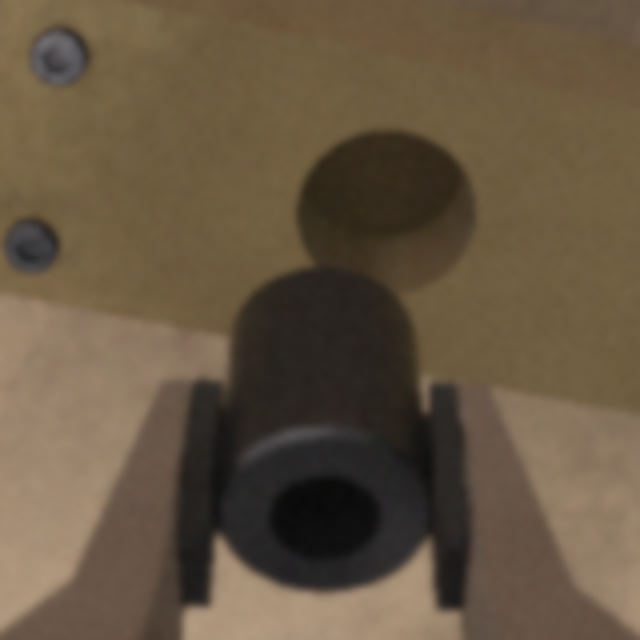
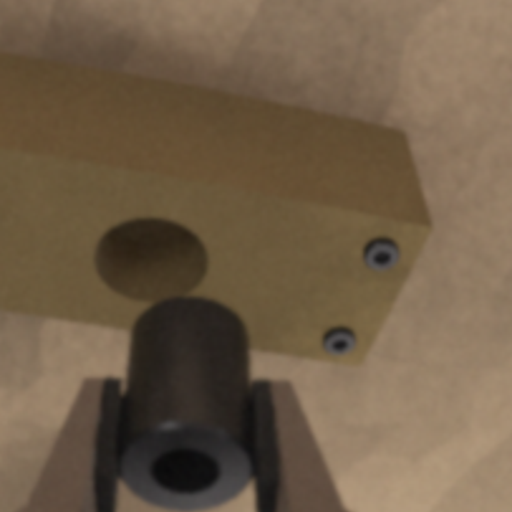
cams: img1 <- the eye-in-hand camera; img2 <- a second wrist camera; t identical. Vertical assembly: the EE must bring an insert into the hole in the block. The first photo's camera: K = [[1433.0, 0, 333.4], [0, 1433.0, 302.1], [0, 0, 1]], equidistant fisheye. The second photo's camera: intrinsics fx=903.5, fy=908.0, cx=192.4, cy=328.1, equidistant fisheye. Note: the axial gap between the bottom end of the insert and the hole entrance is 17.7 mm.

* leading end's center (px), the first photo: x=323, y=347
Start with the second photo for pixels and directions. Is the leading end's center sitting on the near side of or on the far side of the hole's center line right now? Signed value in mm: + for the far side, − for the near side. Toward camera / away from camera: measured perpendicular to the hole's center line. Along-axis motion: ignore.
-3.6
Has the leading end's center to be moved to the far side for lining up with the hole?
yes
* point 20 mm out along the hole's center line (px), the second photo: x=143, y=376
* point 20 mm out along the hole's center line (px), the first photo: x=397, y=322
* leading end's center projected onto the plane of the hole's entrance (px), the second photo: x=191, y=243
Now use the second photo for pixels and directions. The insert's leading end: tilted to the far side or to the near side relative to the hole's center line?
far side
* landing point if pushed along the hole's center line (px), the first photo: x=323, y=250
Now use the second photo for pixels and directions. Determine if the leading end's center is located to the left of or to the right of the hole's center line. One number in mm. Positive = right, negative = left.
5.2
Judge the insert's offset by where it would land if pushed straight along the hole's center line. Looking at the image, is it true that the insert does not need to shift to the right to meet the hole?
Yes
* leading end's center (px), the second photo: x=189, y=342
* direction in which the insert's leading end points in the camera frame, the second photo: [0.02, -0.65, 0.76]
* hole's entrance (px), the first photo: x=386, y=214
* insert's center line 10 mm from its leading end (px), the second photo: x=187, y=404
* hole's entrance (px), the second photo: x=151, y=261
